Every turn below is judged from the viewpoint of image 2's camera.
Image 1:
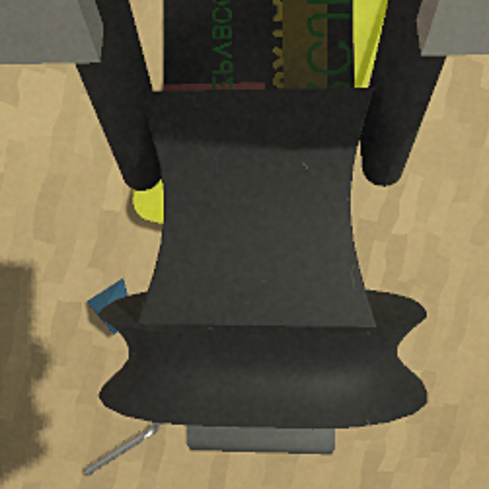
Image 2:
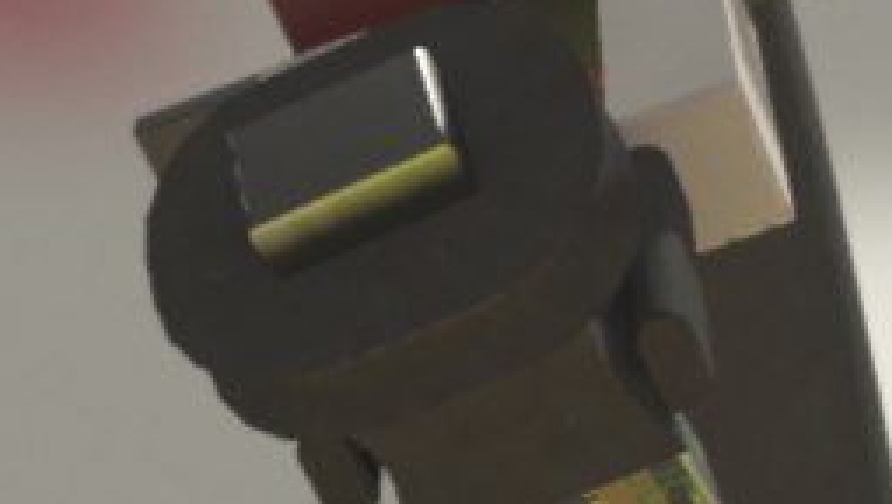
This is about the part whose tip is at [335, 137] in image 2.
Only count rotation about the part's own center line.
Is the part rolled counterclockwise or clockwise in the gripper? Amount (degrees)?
Counterclockwise, 4°
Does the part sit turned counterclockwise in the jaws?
Yes
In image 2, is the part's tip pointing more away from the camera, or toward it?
Toward
